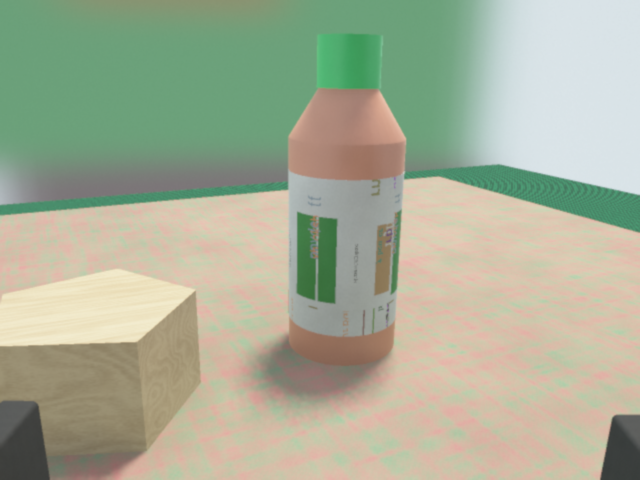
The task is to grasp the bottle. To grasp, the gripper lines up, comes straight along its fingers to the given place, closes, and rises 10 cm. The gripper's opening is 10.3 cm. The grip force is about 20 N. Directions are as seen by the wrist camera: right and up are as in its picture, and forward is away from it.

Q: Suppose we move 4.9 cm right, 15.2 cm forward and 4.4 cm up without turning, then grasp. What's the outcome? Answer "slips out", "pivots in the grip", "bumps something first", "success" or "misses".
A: bumps something first
